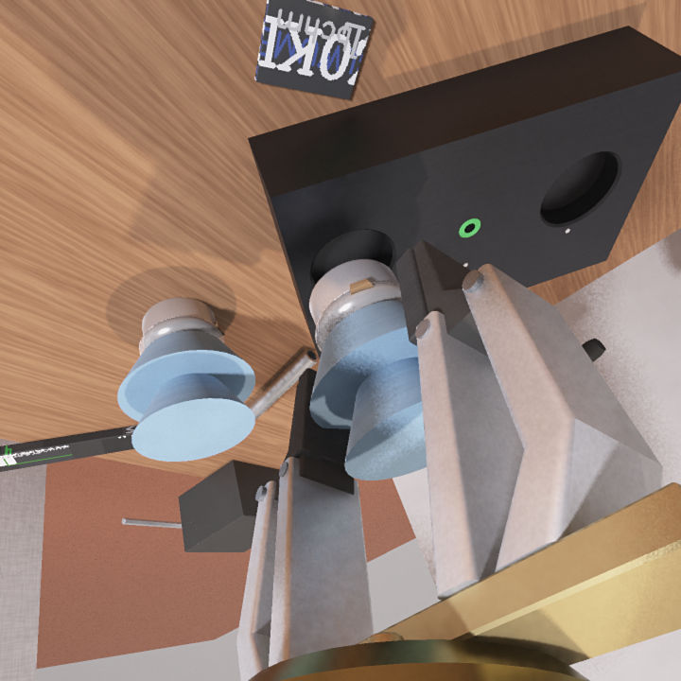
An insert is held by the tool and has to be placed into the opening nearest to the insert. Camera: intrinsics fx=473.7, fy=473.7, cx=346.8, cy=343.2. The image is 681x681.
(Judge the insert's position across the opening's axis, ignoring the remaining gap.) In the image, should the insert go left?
No
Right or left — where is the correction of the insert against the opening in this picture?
Right
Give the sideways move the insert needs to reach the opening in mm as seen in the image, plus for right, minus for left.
+4.7 mm
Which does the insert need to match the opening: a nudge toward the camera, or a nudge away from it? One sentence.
It needs a nudge away from the camera.
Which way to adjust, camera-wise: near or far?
Far.
